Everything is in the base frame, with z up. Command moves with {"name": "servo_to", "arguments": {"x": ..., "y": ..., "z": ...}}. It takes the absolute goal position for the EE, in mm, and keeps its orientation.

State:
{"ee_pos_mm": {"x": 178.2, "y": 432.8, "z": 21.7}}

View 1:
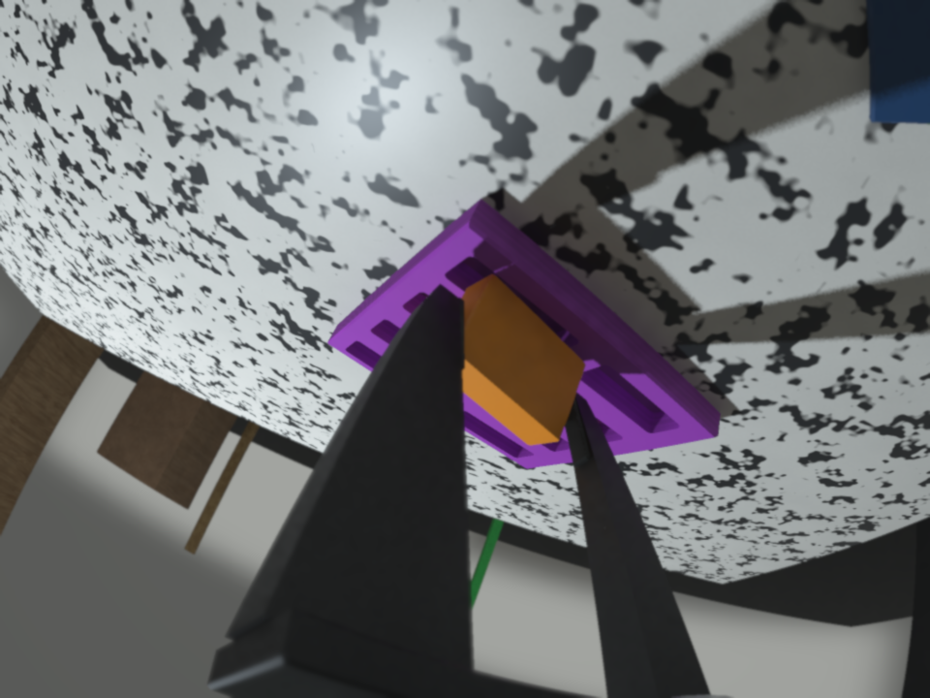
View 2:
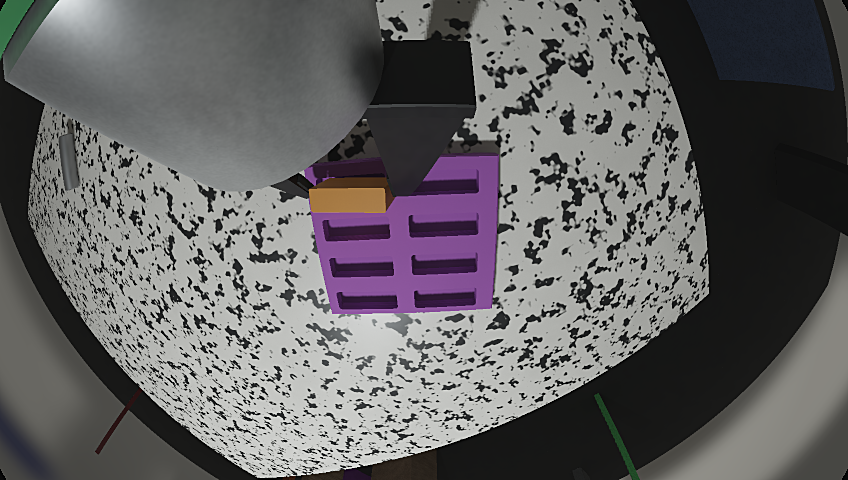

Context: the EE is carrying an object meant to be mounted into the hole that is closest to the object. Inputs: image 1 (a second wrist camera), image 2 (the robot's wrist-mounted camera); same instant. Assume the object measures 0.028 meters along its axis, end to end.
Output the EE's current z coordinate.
21.7
